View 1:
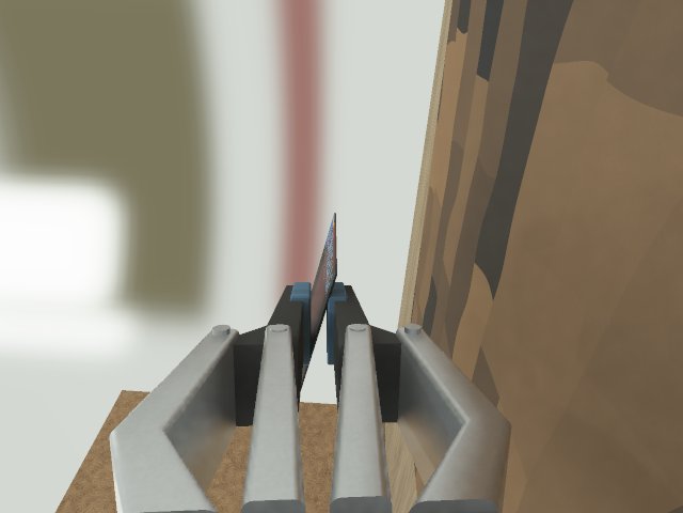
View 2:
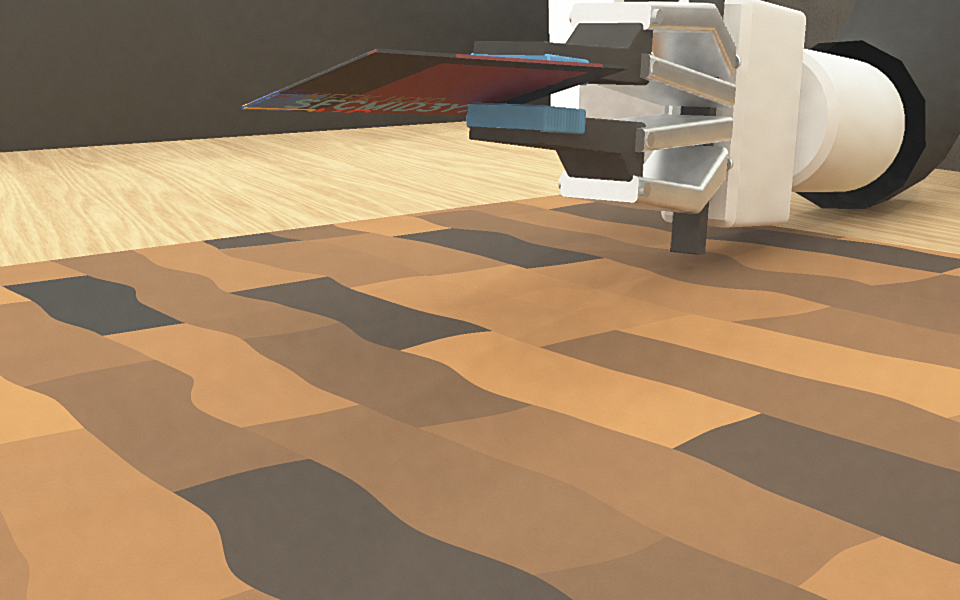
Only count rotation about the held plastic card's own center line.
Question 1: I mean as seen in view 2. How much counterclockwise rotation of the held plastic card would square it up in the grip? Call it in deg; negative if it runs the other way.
-15

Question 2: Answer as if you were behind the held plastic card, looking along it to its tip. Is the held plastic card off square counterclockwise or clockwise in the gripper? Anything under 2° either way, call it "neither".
Clockwise

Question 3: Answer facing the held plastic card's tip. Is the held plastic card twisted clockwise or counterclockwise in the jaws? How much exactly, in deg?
15° counterclockwise

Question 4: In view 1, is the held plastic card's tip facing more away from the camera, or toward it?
Away

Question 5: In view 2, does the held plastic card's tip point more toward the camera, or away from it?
Toward
